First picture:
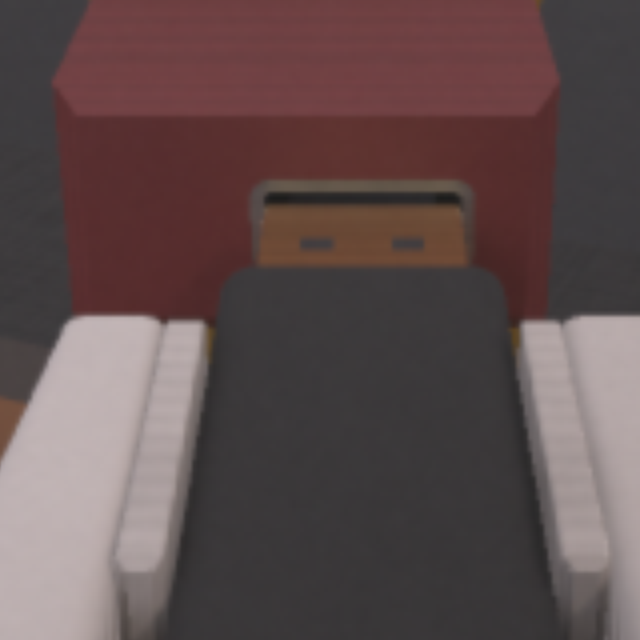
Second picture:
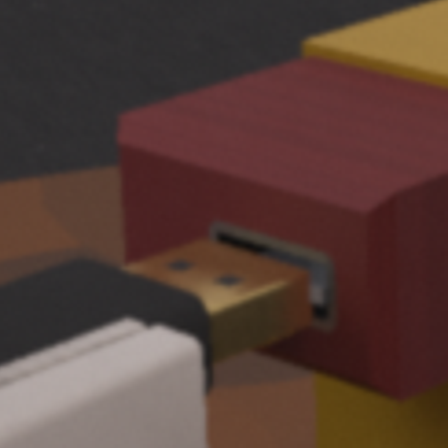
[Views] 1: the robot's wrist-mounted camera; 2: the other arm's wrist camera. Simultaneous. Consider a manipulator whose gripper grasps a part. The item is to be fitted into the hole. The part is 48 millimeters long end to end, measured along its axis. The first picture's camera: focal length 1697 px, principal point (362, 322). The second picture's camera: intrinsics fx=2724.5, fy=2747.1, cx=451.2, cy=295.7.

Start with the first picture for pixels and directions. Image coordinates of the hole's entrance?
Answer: (362, 227)
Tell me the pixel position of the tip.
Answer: (362, 237)
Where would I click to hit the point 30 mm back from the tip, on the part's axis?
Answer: (362, 512)
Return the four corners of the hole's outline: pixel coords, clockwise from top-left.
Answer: (263, 192), (462, 192), (459, 262), (265, 262)
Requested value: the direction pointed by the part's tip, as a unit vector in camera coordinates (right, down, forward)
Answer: [0.00, -0.47, 0.89]
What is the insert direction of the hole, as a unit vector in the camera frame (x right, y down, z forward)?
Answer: [0.00, -0.46, 0.89]
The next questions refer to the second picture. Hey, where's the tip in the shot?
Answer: (258, 280)
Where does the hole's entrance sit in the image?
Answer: (271, 275)
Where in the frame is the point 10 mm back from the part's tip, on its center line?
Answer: (164, 316)
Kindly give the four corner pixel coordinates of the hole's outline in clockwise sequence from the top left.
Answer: (215, 229), (327, 263), (329, 322), (218, 286)
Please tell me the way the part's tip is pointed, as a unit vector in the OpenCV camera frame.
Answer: [0.66, -0.28, 0.70]
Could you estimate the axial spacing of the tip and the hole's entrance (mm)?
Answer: 1.5 mm
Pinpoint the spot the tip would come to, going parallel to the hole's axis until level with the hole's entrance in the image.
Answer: (271, 275)
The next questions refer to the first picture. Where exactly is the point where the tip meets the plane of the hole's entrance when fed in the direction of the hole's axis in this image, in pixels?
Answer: (362, 227)
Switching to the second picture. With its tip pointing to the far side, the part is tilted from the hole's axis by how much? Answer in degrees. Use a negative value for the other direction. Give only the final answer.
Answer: 0.0
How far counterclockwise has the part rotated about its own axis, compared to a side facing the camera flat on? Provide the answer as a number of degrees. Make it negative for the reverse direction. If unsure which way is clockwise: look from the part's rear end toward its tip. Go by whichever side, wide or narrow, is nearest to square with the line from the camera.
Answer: -27.4
